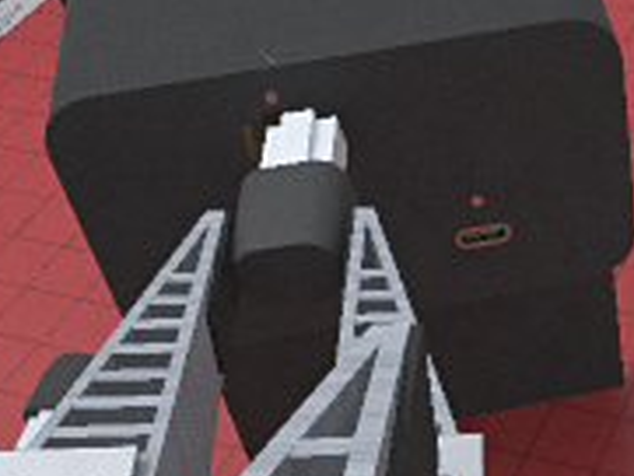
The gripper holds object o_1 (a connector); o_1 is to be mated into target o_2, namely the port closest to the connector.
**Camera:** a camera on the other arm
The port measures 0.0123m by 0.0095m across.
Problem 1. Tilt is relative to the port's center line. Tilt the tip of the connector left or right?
Left
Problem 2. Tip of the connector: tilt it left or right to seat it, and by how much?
Left by 7°
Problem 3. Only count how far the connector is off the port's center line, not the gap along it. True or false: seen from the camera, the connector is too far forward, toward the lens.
True
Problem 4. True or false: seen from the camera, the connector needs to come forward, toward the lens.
False
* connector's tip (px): (308, 137)
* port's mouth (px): (283, 138)
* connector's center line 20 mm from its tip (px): (297, 214)
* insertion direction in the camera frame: [-0.23, -0.67, 0.70]
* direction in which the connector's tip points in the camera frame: [-0.11, -0.69, 0.72]
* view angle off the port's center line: 36°
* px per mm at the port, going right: 6.1
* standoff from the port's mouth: 2.3 mm
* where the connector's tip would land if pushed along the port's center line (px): (307, 129)
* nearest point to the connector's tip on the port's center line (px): (284, 146)
